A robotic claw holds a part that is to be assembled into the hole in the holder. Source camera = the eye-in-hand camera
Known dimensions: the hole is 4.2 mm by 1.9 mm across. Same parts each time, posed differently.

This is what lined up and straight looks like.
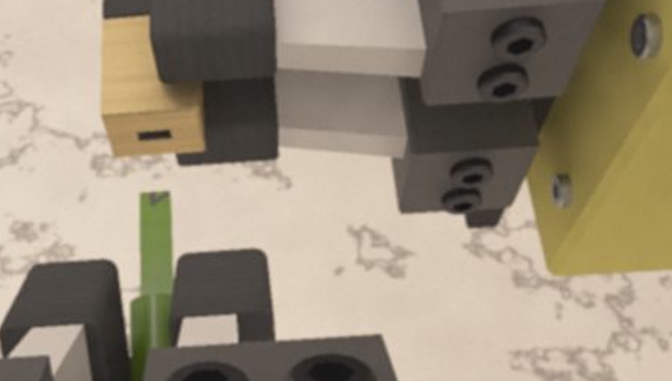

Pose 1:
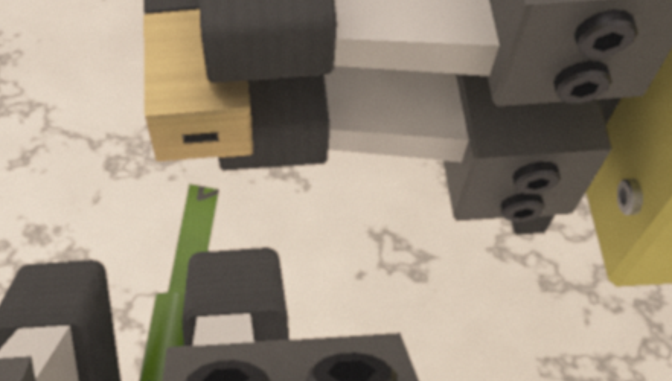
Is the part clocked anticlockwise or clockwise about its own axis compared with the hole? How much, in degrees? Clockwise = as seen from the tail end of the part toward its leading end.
9° clockwise
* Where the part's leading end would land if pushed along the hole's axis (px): [202, 155]
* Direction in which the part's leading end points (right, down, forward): [0.17, -0.91, 0.38]

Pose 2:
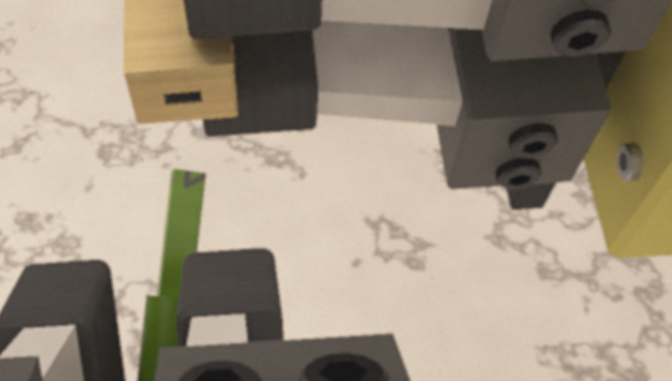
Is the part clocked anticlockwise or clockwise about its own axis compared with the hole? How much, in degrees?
19° clockwise
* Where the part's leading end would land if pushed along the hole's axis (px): [186, 112]
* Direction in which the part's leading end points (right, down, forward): [0.11, -0.99, 0.06]

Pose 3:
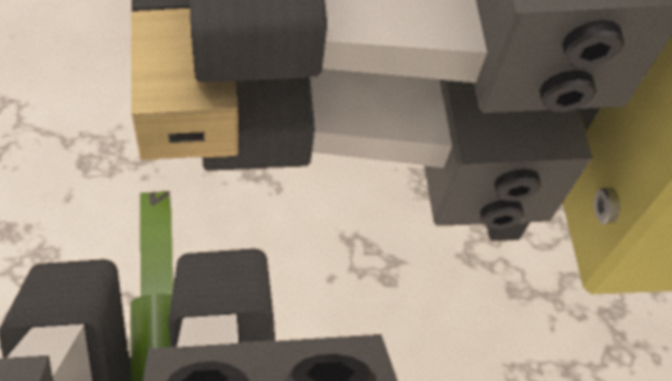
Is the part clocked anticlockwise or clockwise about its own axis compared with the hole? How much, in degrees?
2° anticlockwise
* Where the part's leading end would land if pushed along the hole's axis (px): [155, 166]
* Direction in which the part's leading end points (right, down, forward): [-0.03, -0.89, 0.46]

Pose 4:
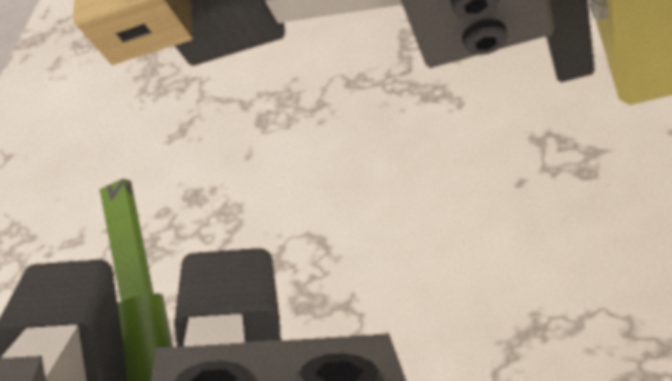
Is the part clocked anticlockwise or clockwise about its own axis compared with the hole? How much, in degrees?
11° anticlockwise
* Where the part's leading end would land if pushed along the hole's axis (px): [116, 39]
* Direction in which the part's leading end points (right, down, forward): [-0.20, -0.94, 0.27]

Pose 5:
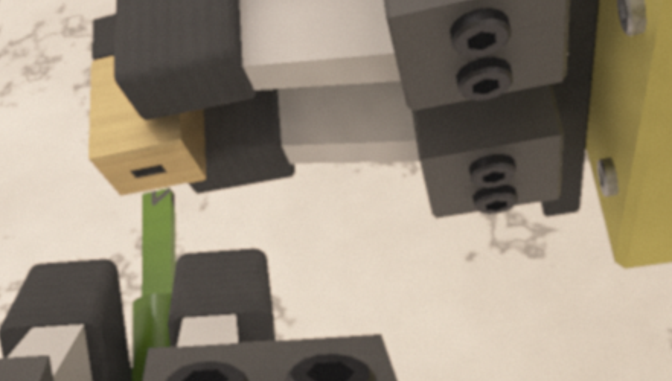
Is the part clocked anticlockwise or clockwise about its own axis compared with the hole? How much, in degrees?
3° anticlockwise
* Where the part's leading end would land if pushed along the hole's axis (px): [158, 164]
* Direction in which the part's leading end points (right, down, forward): [-0.02, -0.89, 0.45]

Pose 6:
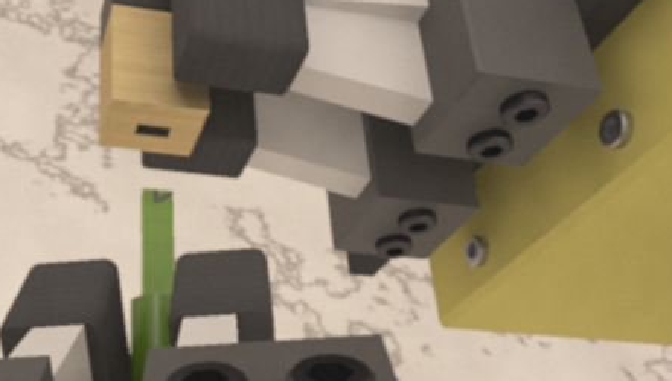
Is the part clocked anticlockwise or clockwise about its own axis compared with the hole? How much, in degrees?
2° anticlockwise
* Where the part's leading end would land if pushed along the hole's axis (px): [155, 138]
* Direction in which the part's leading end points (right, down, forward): [-0.03, -0.90, 0.44]

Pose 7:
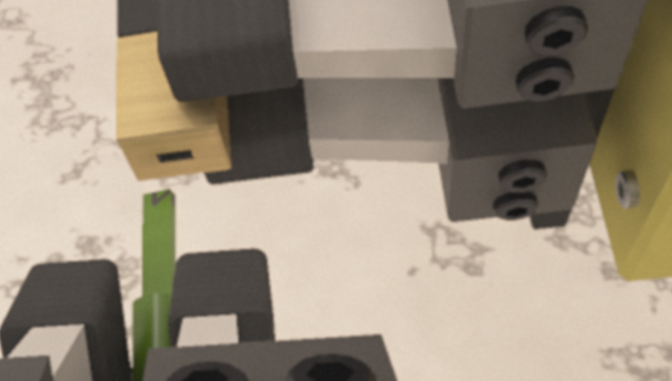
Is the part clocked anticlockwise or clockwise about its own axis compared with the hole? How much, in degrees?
10° anticlockwise
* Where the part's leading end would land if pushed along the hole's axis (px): [158, 171]
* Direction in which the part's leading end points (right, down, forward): [-0.02, -0.89, 0.46]
